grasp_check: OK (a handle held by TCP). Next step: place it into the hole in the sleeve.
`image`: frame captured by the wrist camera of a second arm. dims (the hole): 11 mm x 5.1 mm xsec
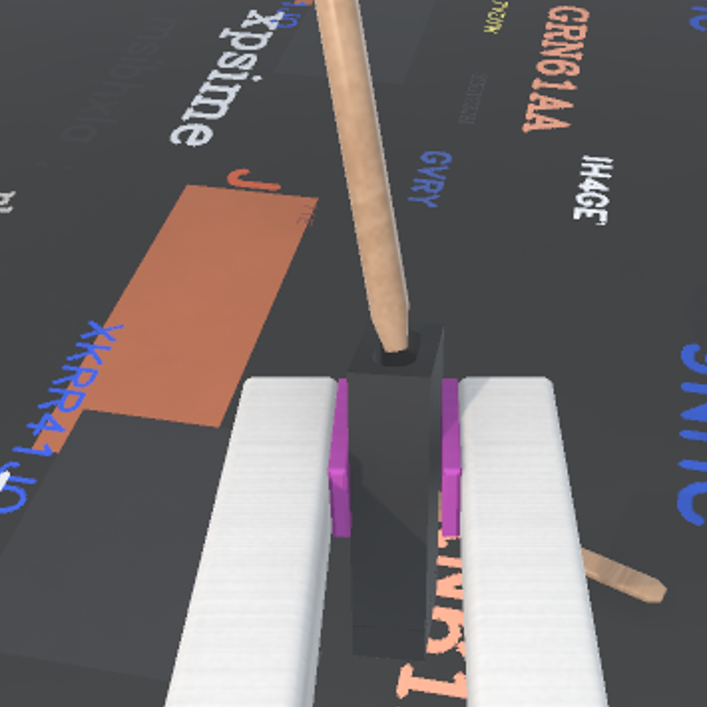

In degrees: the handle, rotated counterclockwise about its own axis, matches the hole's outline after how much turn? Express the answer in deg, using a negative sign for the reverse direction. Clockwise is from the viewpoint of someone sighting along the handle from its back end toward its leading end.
-7
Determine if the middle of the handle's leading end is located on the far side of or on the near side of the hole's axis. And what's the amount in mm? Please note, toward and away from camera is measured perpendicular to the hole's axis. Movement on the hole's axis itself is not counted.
Near side, 5.4 mm
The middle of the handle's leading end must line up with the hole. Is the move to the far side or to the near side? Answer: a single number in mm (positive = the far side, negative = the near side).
+5.4
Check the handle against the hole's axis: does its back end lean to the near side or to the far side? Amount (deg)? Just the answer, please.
Far side, 12 deg
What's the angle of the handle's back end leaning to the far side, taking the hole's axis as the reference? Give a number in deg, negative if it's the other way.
+12
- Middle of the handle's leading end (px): (396, 345)
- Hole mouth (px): (397, 347)
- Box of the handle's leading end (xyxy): [385, 339, 407, 352]
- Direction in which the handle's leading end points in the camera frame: [0.16, 0.94, 0.29]
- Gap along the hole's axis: 2.6 mm
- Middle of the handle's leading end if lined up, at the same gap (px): (397, 326)
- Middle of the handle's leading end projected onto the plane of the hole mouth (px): (396, 366)
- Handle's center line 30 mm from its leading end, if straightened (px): (397, 67)
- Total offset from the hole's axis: 5.4 mm
